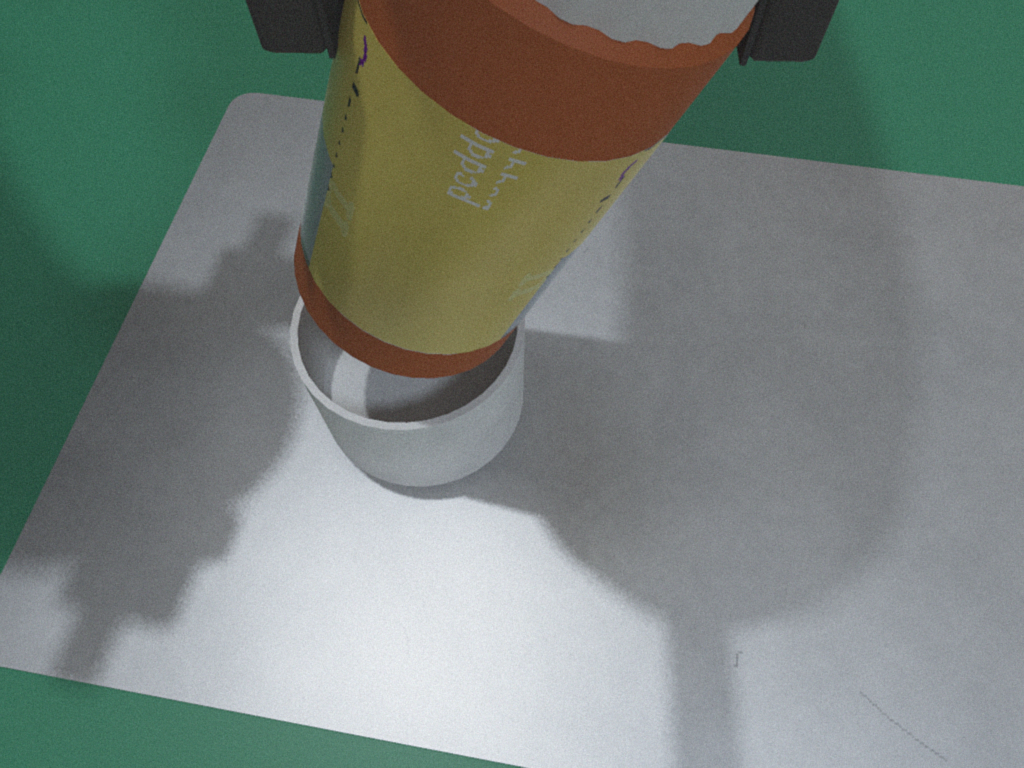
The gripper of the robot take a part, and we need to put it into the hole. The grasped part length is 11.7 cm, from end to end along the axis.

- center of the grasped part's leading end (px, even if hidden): (410, 277)
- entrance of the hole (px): (408, 322)
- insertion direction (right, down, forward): [0.00, 0.46, 0.89]
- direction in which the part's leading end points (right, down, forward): [-0.36, 0.40, 0.84]
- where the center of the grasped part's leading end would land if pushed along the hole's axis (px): (419, 318)
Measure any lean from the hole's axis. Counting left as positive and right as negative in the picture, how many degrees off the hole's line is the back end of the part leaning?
-20°
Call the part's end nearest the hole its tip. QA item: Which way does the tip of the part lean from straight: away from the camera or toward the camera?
The tip leans 7° away from the camera.
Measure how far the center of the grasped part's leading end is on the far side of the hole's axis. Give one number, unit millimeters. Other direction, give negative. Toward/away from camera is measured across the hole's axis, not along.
0.5
